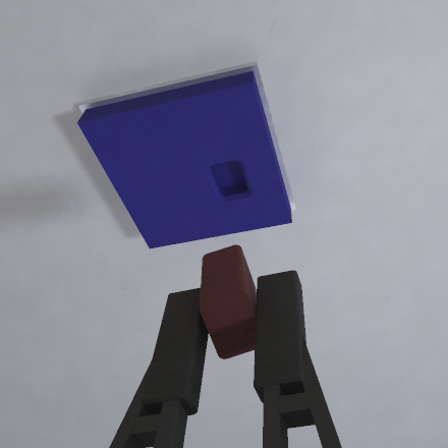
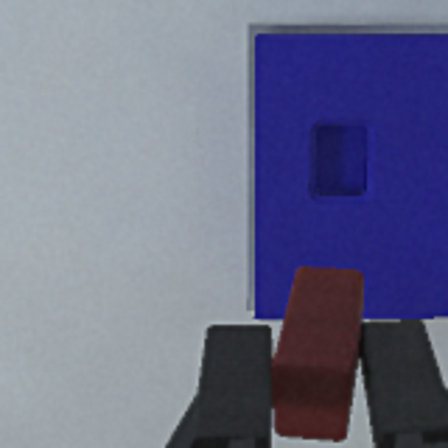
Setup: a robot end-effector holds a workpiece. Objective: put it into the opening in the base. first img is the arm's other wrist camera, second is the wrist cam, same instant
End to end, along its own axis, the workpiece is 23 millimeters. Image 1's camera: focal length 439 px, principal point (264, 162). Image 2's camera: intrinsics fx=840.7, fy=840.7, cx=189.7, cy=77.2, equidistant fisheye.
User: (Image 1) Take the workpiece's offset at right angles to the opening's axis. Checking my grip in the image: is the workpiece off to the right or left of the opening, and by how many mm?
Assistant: Right, 2.3 mm
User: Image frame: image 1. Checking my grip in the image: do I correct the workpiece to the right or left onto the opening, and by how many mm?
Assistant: Left, 2.3 mm
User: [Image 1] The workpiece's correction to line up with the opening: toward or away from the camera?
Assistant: Away
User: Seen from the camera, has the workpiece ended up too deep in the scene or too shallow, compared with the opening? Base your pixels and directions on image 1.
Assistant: Too shallow
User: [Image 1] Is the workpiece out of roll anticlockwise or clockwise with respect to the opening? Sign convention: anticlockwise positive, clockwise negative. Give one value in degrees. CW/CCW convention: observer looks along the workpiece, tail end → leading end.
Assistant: 2
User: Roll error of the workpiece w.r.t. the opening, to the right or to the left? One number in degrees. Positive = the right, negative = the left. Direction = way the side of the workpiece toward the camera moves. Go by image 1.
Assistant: -2
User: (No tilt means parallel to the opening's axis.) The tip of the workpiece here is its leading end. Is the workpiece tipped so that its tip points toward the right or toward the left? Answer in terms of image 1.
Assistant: Its tip points toward the left.
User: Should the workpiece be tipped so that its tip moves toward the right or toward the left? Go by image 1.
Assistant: Its tip should move toward the right.
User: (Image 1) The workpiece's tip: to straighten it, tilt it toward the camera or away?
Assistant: Toward, by 20°.
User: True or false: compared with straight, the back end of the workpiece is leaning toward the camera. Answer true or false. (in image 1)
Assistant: true
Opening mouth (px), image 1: (229, 181)
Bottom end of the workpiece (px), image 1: (229, 274)
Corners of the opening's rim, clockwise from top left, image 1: (208, 167), (238, 161), (249, 194), (221, 199)
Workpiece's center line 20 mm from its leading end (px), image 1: (232, 318)
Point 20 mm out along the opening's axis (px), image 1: (226, 215)
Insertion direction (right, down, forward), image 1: [-0.01, -0.59, 0.81]
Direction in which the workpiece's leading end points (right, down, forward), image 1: [-0.11, -0.29, 0.95]
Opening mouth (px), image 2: (342, 162)
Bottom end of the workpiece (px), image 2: (329, 305)
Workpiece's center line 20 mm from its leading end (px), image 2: (312, 391)
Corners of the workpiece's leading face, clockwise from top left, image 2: (295, 265), (364, 269), (362, 343), (297, 338)
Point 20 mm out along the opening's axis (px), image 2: (350, 186)
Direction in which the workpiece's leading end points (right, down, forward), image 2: [0.25, -0.43, 0.87]
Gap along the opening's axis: 56.6 mm
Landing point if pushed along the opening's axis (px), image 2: (314, 207)
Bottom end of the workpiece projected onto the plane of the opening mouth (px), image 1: (237, 156)
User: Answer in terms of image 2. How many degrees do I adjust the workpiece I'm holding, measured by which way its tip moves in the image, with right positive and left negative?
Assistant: -14°
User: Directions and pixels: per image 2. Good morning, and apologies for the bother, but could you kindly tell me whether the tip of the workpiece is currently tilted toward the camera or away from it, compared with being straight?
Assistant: Toward
